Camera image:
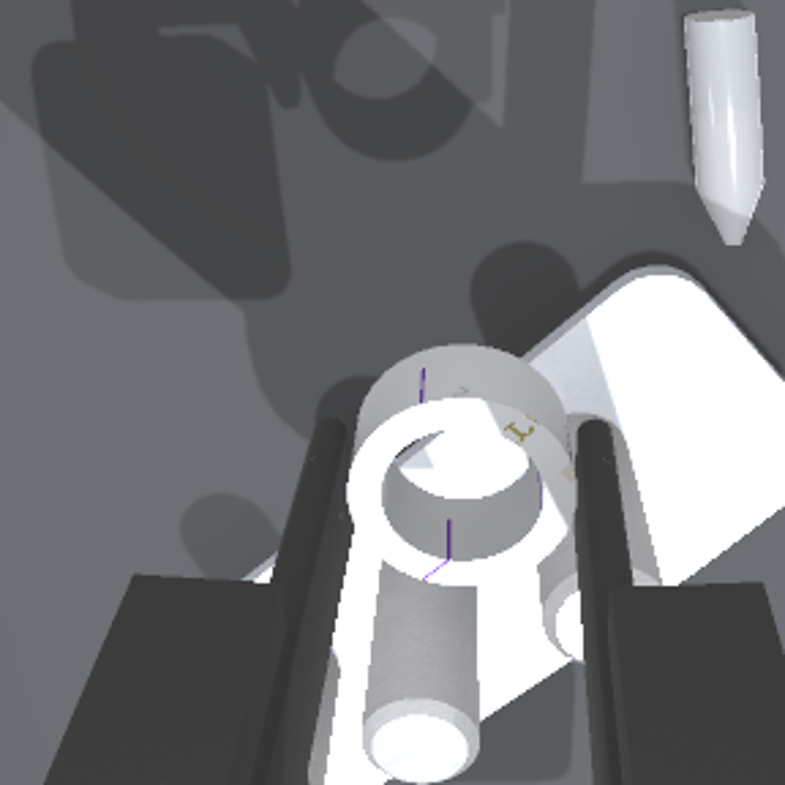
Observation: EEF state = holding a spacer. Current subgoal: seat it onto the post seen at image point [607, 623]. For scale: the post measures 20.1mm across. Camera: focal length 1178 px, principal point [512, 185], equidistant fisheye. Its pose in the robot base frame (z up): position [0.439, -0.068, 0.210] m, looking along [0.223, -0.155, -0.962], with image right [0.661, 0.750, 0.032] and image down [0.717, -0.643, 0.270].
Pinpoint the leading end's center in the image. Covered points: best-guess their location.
[462, 437]
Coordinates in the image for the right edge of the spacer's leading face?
[568, 427]
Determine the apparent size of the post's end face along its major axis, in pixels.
103 px
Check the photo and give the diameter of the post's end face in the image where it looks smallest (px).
79 px
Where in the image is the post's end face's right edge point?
[658, 618]
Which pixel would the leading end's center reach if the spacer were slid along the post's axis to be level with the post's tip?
[462, 421]
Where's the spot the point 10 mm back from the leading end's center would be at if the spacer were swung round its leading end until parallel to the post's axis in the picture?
[462, 473]
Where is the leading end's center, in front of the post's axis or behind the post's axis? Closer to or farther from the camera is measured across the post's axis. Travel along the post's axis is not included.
In front
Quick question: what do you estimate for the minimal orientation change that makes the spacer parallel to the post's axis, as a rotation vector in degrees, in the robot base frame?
[-2, -3, 0]
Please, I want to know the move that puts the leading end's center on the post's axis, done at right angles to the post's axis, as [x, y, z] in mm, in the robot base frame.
[41.5, -7.8, 0.0]
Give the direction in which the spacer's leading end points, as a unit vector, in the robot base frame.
[-0.05, 0.04, -1.00]
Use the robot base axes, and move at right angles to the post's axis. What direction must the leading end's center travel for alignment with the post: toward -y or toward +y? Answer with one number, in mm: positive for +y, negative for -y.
-8
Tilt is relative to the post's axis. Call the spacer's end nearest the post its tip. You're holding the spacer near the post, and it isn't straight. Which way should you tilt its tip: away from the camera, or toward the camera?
away
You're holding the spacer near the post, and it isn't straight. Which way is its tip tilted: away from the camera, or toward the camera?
toward
